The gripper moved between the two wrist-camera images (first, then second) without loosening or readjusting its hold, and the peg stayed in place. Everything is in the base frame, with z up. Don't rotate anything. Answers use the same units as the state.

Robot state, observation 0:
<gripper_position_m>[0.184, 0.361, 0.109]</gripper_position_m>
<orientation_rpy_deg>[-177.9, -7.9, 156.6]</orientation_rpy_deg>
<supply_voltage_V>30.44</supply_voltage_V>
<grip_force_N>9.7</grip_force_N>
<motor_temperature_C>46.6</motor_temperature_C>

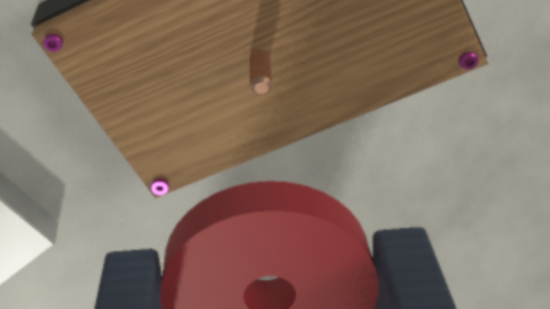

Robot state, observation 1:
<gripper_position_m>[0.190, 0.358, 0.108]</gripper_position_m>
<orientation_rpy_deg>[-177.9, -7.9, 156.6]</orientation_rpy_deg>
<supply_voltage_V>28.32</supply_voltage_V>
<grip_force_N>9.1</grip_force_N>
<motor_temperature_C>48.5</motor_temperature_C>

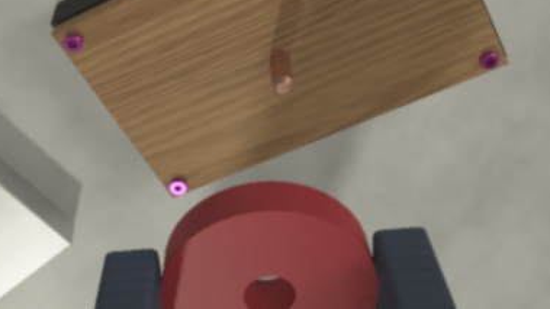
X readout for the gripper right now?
0.190 m

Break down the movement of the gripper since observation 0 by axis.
[0.006, -0.003, -0.001]
